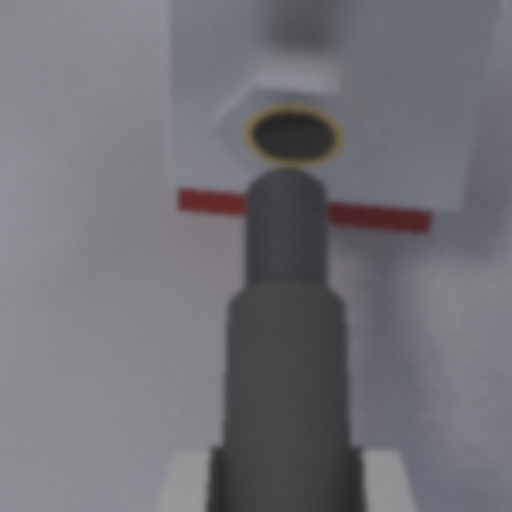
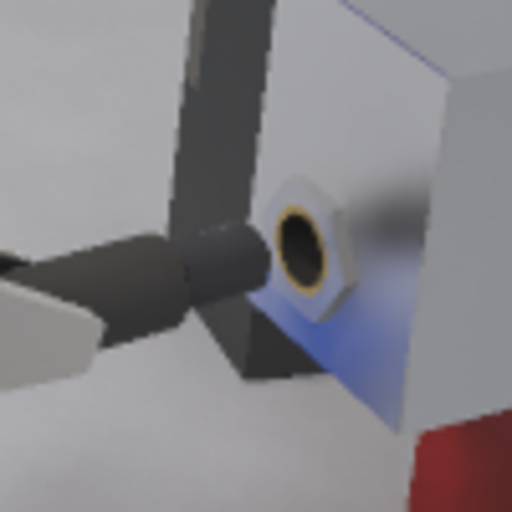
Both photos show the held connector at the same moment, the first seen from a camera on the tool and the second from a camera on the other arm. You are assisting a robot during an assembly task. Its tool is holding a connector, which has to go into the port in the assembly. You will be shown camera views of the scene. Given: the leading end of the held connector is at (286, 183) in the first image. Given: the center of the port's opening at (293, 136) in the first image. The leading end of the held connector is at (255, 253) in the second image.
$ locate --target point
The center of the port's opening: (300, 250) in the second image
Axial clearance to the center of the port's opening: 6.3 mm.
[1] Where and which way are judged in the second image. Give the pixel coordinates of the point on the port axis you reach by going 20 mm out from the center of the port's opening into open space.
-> (159, 282)
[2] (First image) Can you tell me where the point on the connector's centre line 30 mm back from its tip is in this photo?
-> (286, 484)
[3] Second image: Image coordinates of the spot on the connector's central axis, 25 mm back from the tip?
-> (82, 302)
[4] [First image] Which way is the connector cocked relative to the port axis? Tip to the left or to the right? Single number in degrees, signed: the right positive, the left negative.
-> -4
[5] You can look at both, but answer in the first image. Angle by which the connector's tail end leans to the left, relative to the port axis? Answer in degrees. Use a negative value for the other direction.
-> -4
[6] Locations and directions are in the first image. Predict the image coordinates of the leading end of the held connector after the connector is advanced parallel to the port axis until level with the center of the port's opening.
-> (290, 132)
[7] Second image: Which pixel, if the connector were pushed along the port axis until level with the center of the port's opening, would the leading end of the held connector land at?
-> (299, 244)
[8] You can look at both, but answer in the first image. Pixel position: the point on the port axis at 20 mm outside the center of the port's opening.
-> (279, 311)
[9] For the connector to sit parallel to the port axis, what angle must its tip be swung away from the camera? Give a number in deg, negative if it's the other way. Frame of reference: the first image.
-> 0
